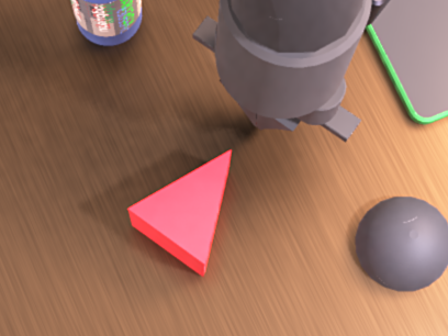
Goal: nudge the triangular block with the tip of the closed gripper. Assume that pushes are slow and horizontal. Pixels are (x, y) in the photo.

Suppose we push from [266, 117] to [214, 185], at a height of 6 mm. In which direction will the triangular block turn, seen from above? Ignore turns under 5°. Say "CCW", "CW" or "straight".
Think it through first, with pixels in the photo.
In the photo, it goes mostly down.
The center of mass is at [188, 215]. Projected to the push's height, it's at [188, 221].
The push's line passes through the center of mass.
Pushing down, through the center of mass, slides it with almost no turn.
Answer: straight
